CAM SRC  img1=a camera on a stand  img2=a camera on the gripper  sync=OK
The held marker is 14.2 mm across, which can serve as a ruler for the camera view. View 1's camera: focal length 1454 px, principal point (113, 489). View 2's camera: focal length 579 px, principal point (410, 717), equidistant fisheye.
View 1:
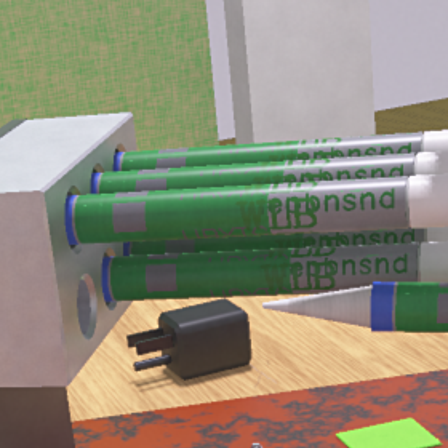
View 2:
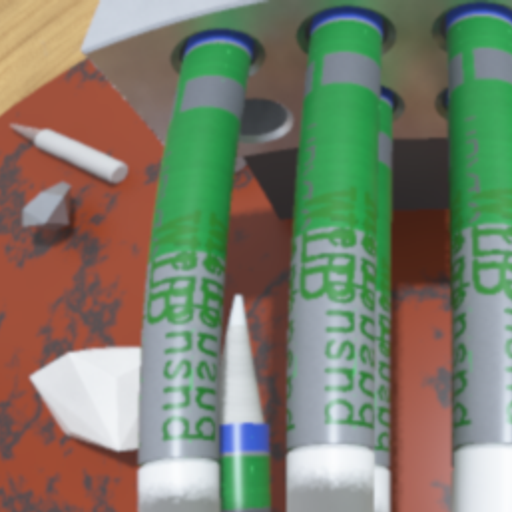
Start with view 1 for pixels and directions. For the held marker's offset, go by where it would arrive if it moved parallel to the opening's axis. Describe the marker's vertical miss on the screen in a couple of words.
Too far down
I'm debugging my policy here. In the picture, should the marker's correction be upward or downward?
Upward
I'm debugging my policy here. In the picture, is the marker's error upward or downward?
Downward
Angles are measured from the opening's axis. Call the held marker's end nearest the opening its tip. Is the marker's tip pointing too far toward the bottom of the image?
No
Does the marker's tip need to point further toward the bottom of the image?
Yes
